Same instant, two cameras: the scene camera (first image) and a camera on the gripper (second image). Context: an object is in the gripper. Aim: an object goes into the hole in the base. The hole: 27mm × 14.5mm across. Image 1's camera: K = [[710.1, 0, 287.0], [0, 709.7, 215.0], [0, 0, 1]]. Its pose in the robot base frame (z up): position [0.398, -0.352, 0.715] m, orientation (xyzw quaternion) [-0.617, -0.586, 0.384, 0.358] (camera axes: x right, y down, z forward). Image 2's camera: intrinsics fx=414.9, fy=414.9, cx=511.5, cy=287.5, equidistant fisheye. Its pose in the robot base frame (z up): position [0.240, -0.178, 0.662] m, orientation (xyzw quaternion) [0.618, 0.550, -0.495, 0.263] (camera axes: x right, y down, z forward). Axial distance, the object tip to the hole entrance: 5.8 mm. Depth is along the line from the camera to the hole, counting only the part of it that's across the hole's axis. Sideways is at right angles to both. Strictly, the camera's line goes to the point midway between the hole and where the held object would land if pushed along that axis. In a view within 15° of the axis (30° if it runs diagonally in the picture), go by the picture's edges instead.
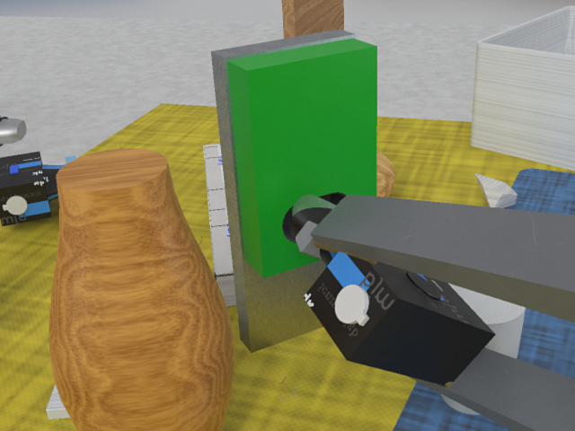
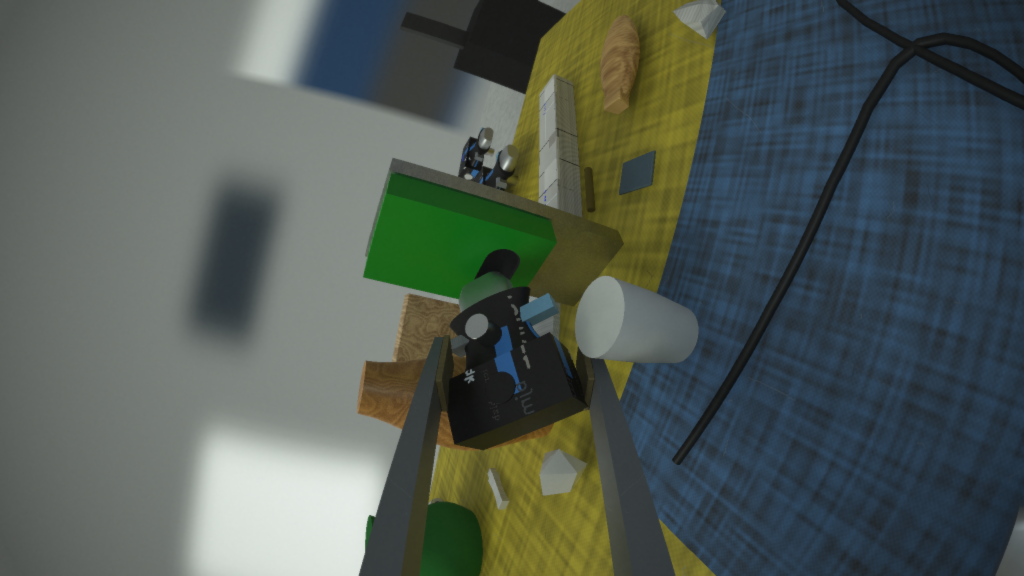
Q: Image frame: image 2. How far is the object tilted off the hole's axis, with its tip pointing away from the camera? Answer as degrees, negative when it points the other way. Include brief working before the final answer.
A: If it were straight, the object would be seen about 46° from end-on
It's seen about 54° from end-on
Its tail end leans 54 - 46 = 8° further from the camera, so its tip points nearer to the camera
Answer: -8
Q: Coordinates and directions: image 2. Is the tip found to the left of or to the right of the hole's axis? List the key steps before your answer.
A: Tip at (482, 283), hole at (496, 272)
Gap along the axis ≈ 5.8 mm
Pushed straight in, it lands at (481, 274)
Its miss has a component of 15.4 px to the left
Scale that way ≈ 2.2 px/mm
Offset = 15.4 / 2.2 = 7.0 mm
Answer: left
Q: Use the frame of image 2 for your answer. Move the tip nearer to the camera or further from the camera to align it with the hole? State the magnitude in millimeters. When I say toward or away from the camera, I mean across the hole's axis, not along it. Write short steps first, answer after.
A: Image 2: tip at (482, 283), hole at (496, 272)
Image 1: tip at (315, 211), hole at (317, 217)
Let g be the gap along the axis, d the offset away from image 2's camera, and s the offset to the right in image 2
s ≈ -7.0 mm
In image 2 it looks 4.6 mm out along the axis: 0.7 g + 0.71 d + 0.02 s = 4.6
In image 1 it looks -1.3 mm across the axis (down is positive): 0.95 d + 0.3 s = -1.3
Solving: g = 5.9 mm, d = 0.8 mm
Answer: 0.8 mm nearer
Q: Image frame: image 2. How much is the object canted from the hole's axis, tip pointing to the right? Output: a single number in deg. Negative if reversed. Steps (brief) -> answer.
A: Tip at (482, 283)
50 mm back along its center line: (511, 385)
If it were straight, that would be at (489, 381)
The difference has a component of 20.9 px to the right
At about 2.66 px/mm, that's 20.9 / 2.66 = 7.9 mm
Its tail end leans asin(7.9 / 50) = 9° that way, so its tip points to the left
Answer: -9
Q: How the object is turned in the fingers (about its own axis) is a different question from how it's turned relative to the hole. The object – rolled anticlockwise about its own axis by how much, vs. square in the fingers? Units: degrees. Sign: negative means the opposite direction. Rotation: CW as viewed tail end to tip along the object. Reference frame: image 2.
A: +26
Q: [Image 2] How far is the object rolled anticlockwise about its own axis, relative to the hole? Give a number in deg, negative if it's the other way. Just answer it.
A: -37
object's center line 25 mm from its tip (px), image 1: (351, 255)
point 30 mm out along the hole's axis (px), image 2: (502, 323)
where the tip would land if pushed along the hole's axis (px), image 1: (307, 205)
